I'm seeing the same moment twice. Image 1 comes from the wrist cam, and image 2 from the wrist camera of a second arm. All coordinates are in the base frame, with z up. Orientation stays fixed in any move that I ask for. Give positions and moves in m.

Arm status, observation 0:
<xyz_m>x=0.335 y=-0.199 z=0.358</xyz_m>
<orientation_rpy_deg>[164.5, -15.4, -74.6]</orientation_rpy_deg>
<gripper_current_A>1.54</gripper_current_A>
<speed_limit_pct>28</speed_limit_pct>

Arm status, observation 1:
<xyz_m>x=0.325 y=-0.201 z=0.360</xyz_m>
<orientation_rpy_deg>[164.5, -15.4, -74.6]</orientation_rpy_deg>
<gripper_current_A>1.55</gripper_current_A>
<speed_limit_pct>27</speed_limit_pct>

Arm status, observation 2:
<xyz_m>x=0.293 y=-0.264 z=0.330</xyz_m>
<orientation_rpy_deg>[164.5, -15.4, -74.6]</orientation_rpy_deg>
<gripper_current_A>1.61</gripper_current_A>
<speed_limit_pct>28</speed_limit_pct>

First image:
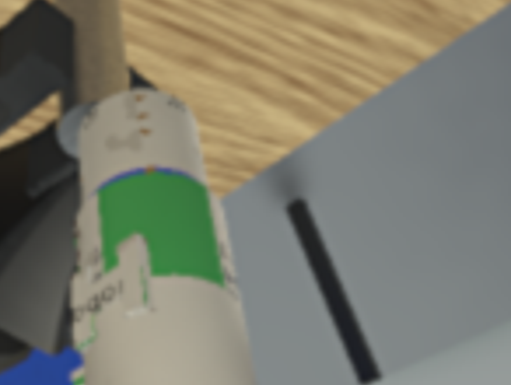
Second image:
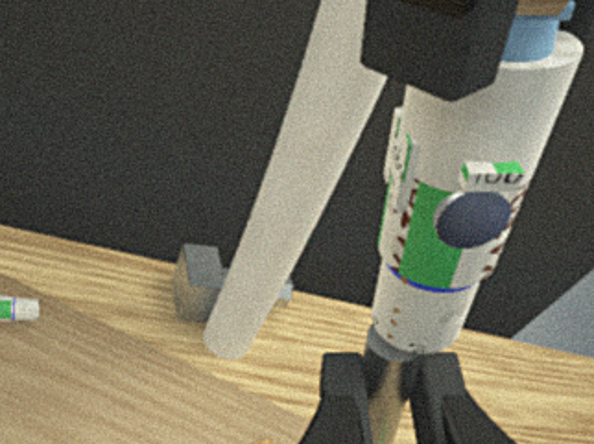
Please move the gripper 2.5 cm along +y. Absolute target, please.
x=0.293 y=-0.239 z=0.330
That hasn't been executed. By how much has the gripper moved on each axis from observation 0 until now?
x=-0.042 y=-0.065 z=-0.028
